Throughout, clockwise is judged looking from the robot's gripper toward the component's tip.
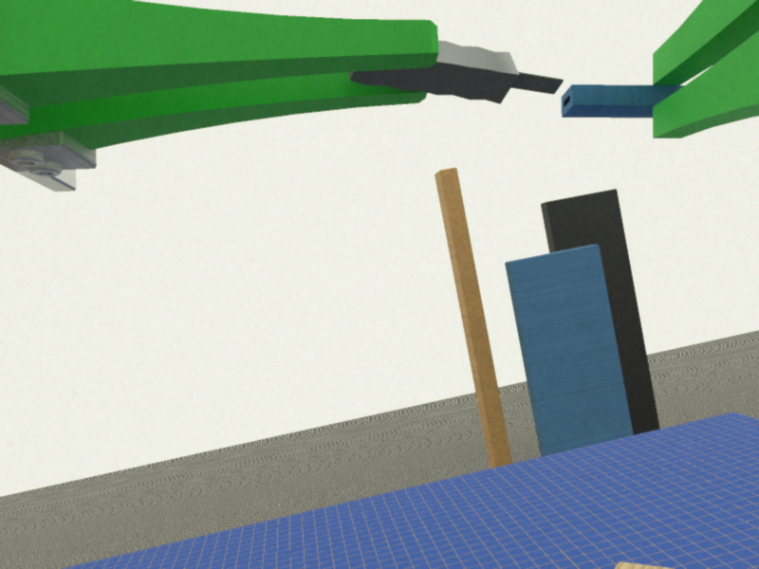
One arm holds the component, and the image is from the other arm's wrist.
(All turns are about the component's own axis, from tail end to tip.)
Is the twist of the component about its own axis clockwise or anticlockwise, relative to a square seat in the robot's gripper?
Anticlockwise
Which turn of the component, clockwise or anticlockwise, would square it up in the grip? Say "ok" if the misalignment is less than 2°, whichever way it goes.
Clockwise
